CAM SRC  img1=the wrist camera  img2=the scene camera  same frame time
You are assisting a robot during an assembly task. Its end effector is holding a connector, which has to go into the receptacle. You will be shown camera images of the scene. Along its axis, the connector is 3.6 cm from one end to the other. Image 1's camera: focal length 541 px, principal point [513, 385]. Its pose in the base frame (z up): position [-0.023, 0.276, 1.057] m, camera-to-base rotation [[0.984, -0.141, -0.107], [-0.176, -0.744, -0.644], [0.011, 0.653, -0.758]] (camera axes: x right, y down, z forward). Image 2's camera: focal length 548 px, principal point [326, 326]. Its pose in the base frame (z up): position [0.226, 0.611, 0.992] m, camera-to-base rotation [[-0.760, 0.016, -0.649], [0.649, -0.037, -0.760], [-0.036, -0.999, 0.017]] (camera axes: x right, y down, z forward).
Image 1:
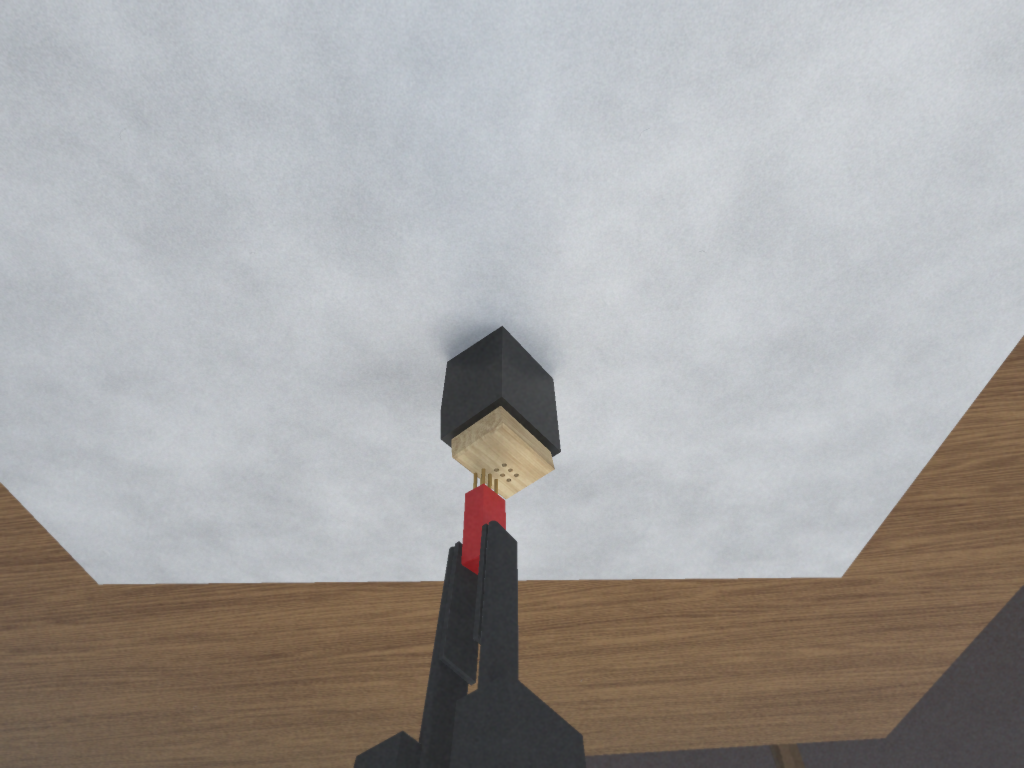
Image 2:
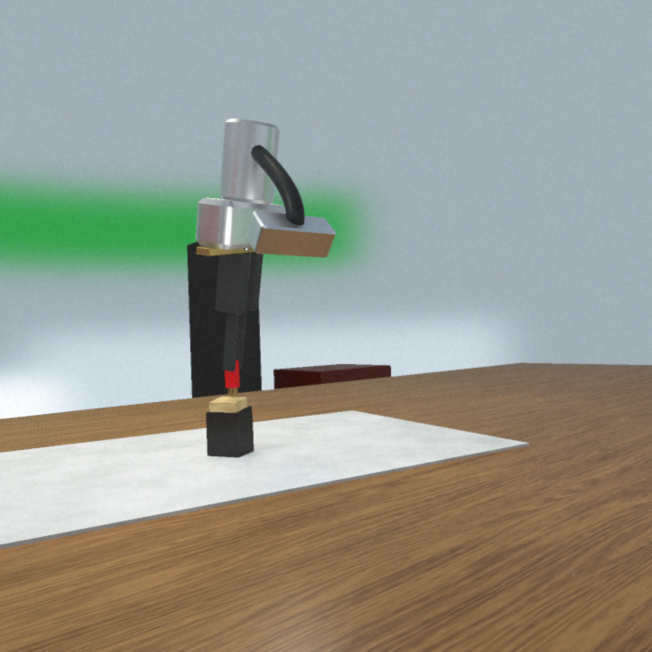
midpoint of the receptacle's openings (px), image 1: [506, 473]
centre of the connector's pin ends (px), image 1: [485, 477]
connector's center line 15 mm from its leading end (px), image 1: [485, 512]
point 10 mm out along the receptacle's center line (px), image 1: [509, 494]
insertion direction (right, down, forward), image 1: [-0.11, -0.59, 0.80]
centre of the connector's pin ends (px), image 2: [233, 396]
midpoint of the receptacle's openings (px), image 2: [226, 398]
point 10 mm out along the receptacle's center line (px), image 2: [225, 388]
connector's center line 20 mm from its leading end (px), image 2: [232, 376]
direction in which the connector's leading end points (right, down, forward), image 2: [0.04, 1.00, 0.01]
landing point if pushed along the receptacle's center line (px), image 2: [233, 397]
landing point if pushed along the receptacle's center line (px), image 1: [485, 473]

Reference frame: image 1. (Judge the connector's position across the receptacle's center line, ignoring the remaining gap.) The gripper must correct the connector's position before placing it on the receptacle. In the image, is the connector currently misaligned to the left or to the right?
To the left

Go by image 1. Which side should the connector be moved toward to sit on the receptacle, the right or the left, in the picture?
right

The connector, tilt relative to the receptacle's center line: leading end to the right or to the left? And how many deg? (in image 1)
right, 5°

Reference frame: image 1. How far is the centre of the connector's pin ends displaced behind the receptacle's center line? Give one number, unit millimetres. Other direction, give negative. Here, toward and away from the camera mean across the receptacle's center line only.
-0.8

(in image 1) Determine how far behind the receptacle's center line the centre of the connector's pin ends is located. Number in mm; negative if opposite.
-0.8

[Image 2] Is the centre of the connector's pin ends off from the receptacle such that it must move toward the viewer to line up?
yes
